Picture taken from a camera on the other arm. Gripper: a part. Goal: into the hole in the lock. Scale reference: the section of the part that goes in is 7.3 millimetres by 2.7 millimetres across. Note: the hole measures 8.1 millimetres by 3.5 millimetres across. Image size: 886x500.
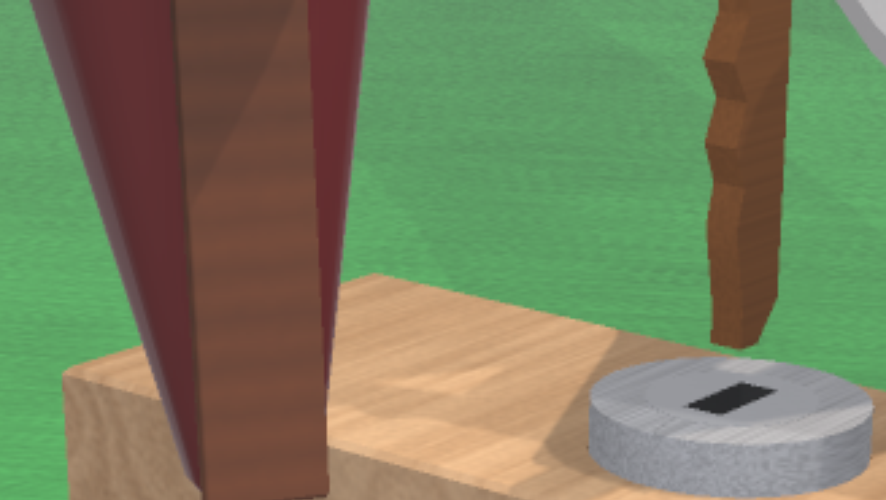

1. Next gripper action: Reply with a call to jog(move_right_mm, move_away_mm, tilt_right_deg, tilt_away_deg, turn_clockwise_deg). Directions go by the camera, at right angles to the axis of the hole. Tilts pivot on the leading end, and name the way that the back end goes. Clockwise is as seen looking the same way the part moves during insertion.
jog(0.0, 0.0, 0, 0, 0)
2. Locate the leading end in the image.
(733, 343)
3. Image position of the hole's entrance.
(731, 398)
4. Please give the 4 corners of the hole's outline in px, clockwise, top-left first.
(682, 406), (741, 382), (779, 391), (721, 416)
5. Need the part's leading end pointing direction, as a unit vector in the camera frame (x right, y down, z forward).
[-0.04, 0.90, 0.42]
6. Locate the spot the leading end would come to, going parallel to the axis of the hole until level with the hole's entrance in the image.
(731, 398)
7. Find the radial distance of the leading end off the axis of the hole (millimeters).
0.0 mm
